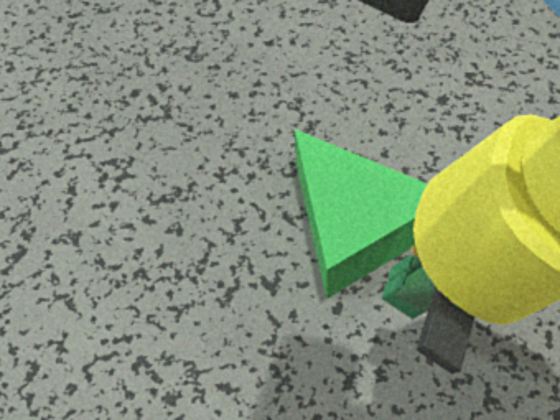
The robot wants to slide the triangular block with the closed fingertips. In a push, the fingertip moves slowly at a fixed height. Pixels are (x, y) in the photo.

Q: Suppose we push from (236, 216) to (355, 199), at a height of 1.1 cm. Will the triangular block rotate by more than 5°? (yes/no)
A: yes
